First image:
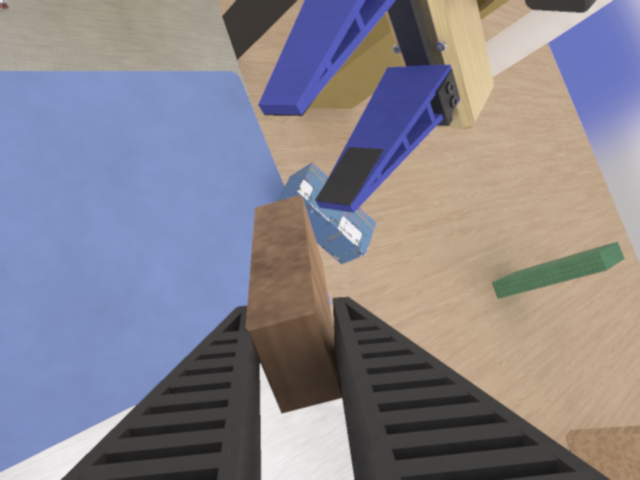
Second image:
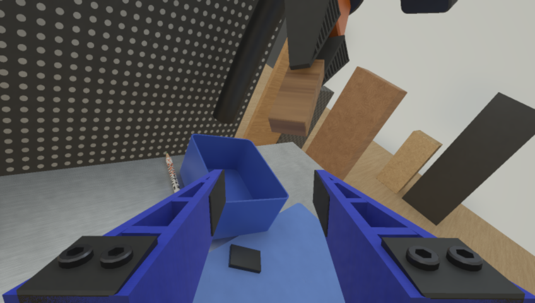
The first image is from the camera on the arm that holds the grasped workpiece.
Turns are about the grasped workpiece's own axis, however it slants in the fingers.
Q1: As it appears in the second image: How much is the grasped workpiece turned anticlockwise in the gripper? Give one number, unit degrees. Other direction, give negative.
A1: -12
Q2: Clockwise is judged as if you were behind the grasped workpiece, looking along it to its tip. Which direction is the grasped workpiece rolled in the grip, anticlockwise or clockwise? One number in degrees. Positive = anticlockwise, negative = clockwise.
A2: 12
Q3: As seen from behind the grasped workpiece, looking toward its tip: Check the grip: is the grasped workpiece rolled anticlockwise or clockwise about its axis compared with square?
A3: Anticlockwise
